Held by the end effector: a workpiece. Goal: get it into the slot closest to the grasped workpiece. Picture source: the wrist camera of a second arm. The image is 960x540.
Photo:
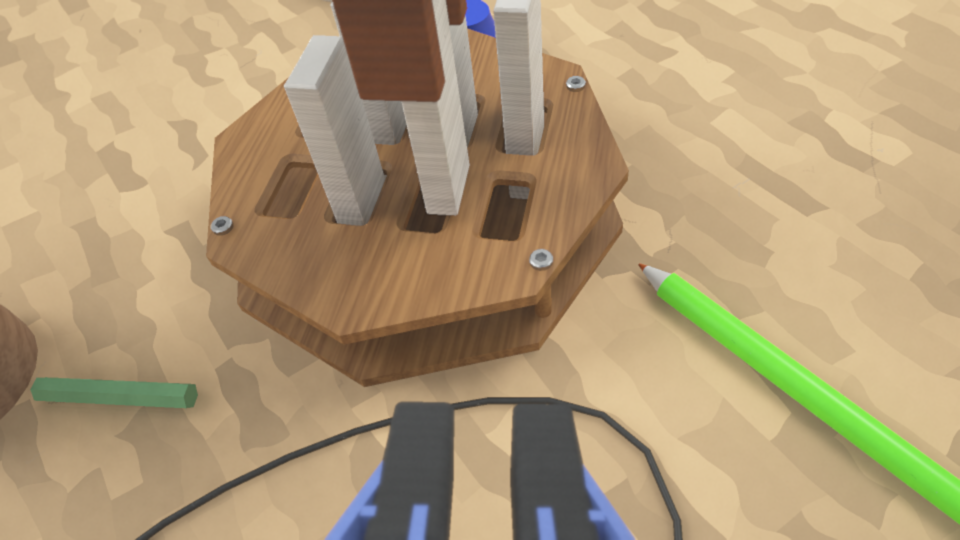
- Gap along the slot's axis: 2.7 mm
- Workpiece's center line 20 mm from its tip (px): (439, 139)
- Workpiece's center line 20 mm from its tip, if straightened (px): (439, 139)
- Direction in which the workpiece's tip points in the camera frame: [0.09, 0.61, 0.79]
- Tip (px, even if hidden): (448, 189)
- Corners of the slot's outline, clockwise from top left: (421, 168), (458, 171), (439, 229), (400, 225)
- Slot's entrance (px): (430, 197)
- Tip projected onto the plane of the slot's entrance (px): (450, 195)
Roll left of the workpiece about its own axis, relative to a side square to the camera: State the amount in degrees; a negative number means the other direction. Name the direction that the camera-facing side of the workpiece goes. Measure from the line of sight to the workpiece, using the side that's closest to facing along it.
18
